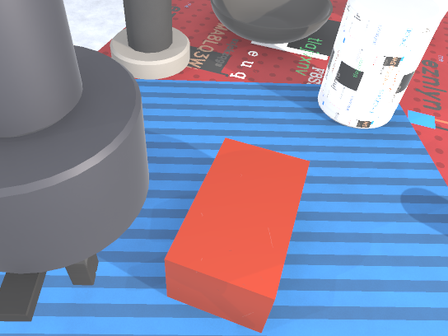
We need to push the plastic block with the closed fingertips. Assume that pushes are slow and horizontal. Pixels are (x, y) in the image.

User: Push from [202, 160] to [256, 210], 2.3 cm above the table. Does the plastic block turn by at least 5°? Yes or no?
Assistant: Yes
